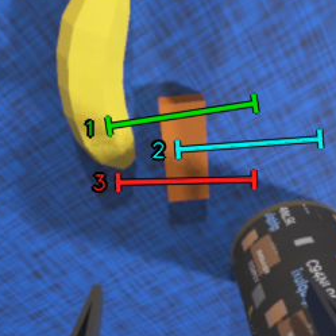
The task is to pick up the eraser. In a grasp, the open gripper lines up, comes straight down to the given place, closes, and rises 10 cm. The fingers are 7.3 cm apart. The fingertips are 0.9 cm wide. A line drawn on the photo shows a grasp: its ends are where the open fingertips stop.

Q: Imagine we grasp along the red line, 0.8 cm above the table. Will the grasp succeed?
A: Yes.
